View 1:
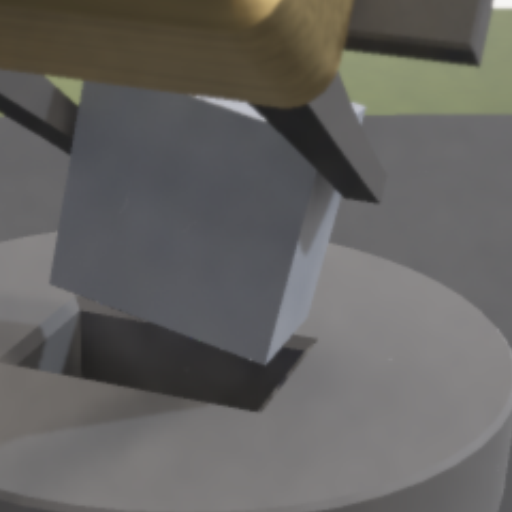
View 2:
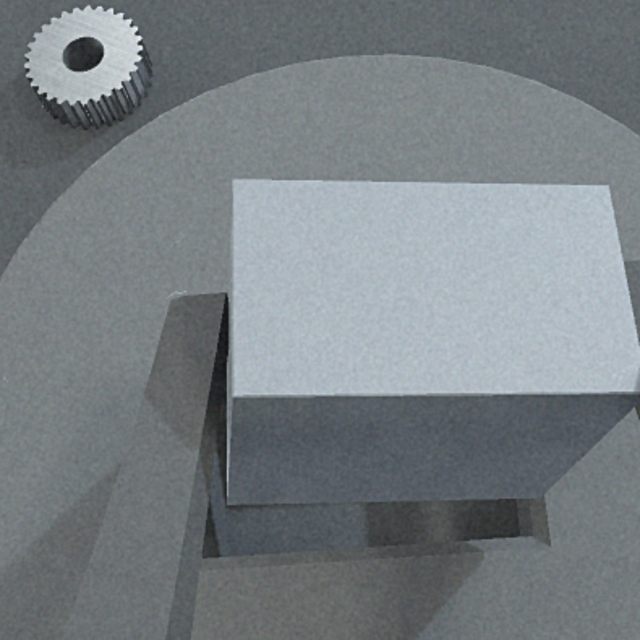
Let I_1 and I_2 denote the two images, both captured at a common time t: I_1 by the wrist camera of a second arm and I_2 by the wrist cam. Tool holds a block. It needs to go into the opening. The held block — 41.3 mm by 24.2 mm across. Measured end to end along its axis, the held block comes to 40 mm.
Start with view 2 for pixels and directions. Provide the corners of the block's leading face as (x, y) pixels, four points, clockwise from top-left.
(227, 330), (517, 330), (539, 498), (226, 505)

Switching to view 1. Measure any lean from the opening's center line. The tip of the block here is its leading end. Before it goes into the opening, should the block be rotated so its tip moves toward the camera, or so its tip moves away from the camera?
It should be rotated so its tip moves toward the camera.

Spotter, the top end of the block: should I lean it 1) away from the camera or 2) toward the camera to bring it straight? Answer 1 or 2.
1

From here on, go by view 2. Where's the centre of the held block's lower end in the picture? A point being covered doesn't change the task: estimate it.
(380, 412)

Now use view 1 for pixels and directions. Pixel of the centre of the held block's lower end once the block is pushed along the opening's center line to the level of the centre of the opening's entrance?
(180, 351)

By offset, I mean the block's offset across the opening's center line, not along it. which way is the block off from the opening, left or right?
right

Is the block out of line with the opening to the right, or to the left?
right

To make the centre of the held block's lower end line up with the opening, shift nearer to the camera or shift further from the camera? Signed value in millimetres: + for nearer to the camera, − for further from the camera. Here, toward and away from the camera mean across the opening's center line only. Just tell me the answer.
-0.5

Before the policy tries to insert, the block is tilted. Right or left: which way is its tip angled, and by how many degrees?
Left, 11 degrees

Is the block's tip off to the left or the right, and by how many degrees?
The left, 11°

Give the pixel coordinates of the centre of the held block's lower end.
(181, 301)

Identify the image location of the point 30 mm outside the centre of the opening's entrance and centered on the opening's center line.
(161, 190)

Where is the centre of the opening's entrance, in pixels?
(161, 350)

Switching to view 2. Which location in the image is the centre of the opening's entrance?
(359, 440)

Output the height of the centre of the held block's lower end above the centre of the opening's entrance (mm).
9.8 mm

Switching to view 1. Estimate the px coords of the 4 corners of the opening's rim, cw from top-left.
(10, 359), (79, 300), (305, 341), (253, 406)

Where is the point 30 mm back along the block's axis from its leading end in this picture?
(217, 141)

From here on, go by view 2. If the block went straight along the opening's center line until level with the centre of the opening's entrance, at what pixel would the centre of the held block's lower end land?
(383, 432)
